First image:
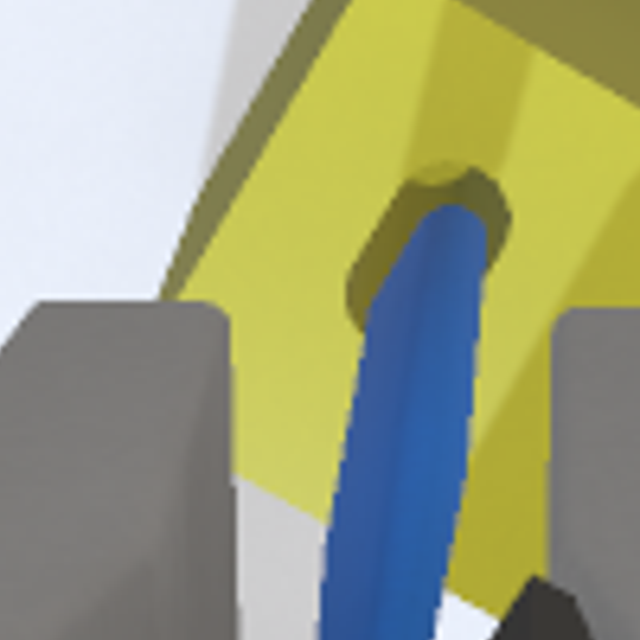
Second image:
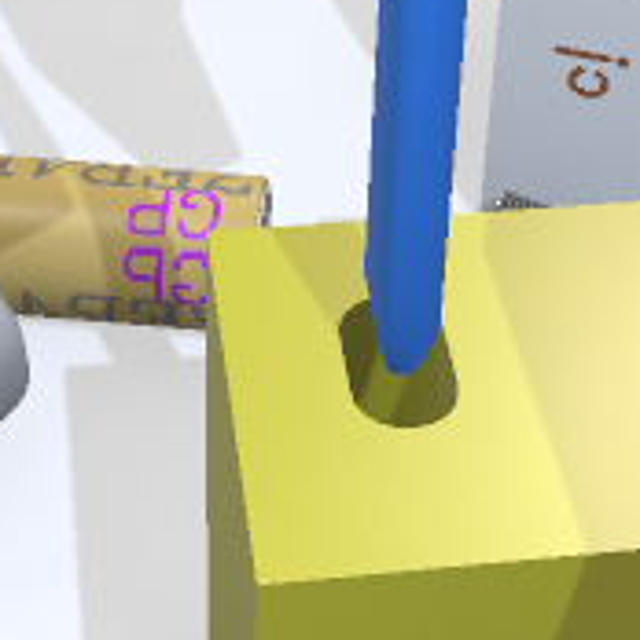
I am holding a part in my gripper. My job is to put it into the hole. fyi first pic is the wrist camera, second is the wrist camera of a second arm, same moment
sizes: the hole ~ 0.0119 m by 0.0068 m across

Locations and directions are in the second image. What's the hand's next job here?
It's lined up and straight, so guide it straight in.
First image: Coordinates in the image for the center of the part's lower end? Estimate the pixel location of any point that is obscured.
x=430, y=257
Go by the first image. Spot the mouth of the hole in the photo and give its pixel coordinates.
x=427, y=257
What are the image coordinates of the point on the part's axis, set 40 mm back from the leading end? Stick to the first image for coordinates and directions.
x=394, y=516
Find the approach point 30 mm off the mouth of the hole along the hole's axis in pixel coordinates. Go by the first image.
x=399, y=441
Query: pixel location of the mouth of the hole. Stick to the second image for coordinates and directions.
x=397, y=359
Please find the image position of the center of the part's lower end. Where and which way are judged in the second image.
x=398, y=345
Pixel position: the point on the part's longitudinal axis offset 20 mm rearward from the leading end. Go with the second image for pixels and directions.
x=415, y=97
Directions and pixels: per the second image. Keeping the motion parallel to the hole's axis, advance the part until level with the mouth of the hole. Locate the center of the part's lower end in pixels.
x=397, y=355
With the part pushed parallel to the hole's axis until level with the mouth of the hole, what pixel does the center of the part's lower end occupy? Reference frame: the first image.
x=431, y=252
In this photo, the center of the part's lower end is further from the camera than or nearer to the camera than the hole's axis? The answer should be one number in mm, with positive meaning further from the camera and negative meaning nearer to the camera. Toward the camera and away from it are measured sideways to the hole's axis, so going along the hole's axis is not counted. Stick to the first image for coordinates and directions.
0
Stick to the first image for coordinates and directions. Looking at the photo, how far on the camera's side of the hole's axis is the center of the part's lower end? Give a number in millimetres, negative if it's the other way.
0
